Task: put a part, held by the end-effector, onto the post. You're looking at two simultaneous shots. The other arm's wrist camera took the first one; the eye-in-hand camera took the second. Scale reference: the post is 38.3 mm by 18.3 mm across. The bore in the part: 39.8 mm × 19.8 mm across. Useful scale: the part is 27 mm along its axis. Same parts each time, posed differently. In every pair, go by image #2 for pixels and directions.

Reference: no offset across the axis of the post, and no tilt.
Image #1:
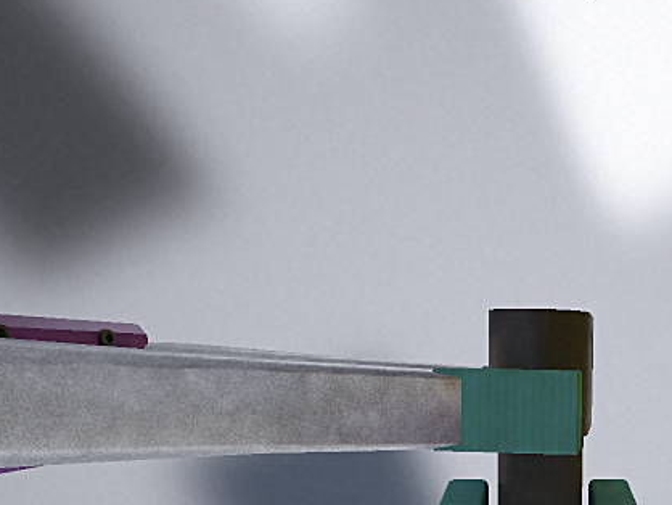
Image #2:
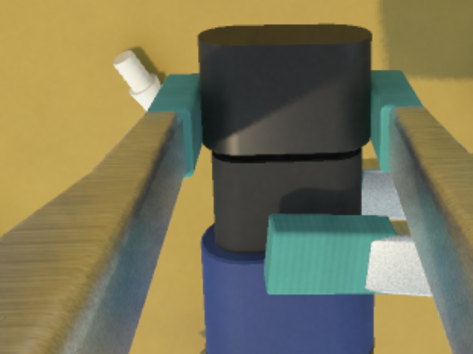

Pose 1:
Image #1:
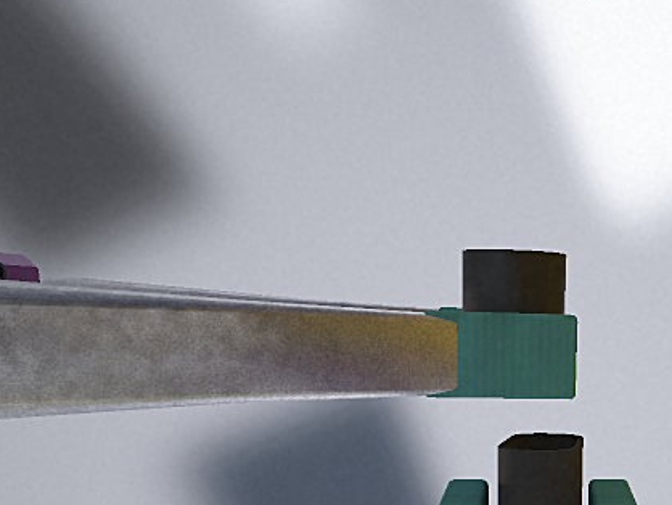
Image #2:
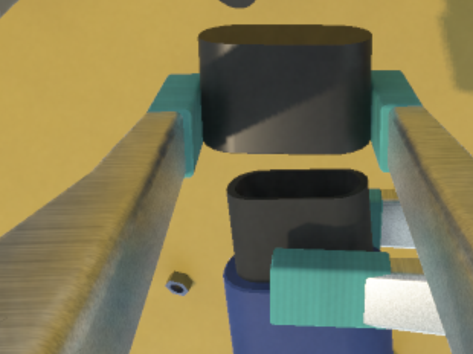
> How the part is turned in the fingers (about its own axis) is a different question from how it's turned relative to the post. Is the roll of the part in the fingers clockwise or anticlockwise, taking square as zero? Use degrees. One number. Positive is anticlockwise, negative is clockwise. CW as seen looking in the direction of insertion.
-6

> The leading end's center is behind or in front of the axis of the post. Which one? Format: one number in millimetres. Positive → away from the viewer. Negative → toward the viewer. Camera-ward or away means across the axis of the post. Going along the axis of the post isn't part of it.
-6.4

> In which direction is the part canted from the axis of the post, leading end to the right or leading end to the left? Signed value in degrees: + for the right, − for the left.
-4
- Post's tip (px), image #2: (297, 183)
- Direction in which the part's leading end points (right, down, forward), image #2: [0.00, 0.97, 0.24]

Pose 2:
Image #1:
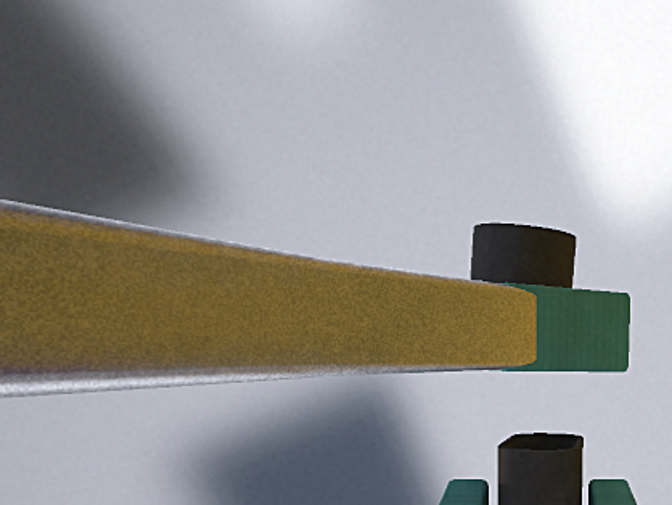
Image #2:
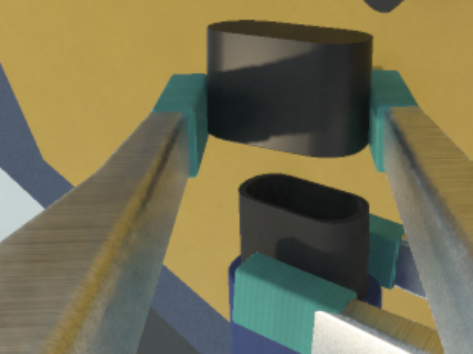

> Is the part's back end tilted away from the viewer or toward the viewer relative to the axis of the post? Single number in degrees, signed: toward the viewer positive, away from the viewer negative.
-3

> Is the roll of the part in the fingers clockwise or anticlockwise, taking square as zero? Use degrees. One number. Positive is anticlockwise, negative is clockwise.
-28

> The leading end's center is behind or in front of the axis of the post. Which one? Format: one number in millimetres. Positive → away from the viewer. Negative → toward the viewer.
-5.6

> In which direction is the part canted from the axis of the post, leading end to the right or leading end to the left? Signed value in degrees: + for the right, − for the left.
-2
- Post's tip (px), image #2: (302, 196)
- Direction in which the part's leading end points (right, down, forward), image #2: [-0.04, 0.98, 0.18]

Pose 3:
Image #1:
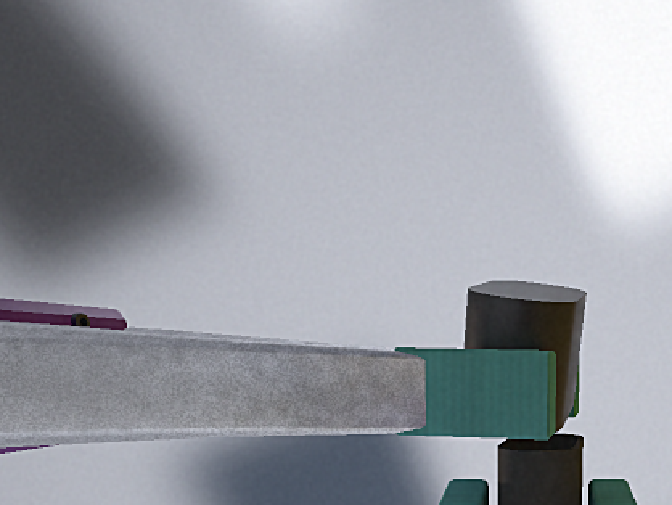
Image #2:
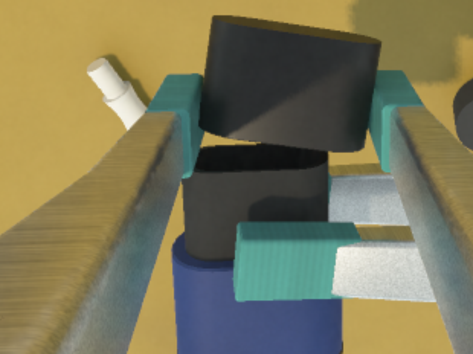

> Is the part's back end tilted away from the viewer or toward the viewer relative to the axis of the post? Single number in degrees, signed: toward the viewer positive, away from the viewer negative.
-6

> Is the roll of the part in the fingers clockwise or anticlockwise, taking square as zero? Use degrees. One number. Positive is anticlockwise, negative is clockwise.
1

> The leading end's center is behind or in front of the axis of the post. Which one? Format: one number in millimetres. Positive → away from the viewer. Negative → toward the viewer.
-4.6

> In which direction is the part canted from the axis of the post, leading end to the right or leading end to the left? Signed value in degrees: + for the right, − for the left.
-9
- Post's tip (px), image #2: (255, 156)
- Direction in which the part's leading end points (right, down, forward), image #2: [-0.15, 0.98, 0.12]
